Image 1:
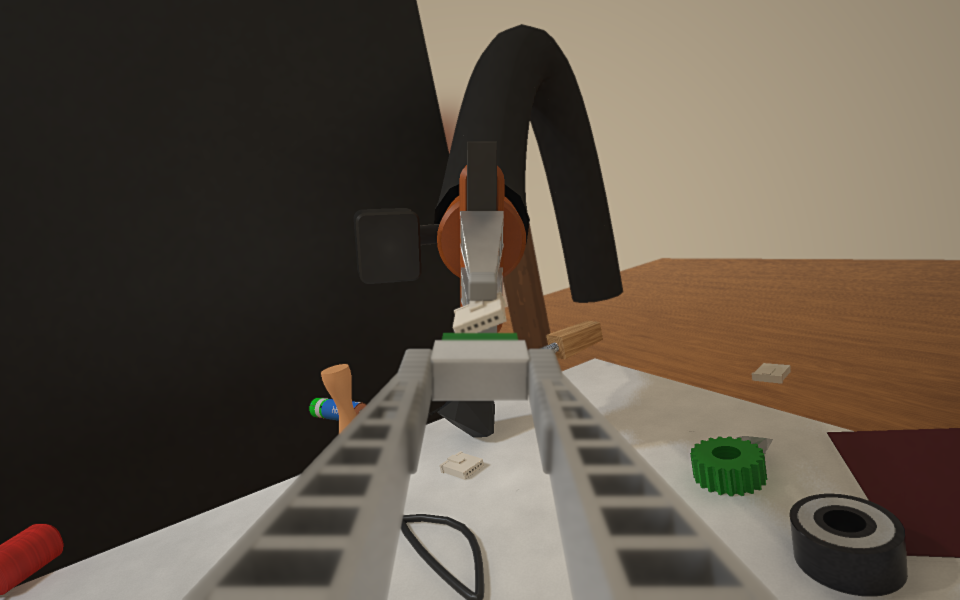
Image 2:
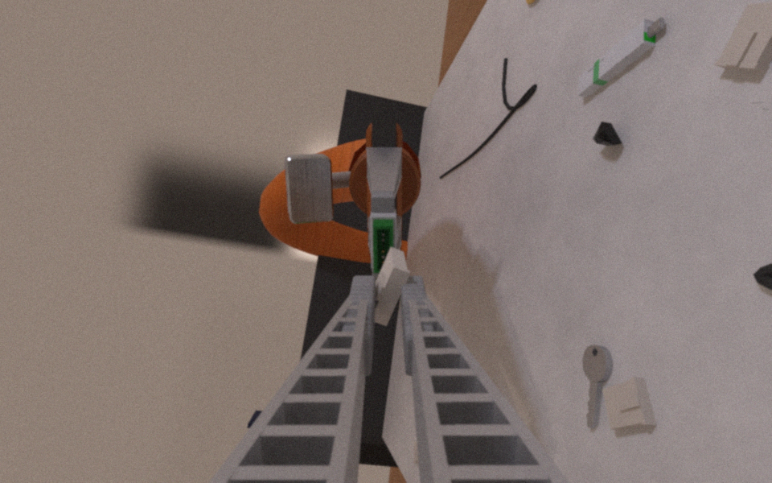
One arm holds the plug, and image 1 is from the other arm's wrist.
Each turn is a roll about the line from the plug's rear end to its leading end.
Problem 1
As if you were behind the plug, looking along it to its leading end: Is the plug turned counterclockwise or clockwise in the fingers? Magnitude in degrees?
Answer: Clockwise, 22.3°

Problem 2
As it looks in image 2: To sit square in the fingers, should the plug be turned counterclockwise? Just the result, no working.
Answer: Yes

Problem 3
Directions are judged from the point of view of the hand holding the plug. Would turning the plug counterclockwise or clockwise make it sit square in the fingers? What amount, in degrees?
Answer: Counterclockwise, 22.3°
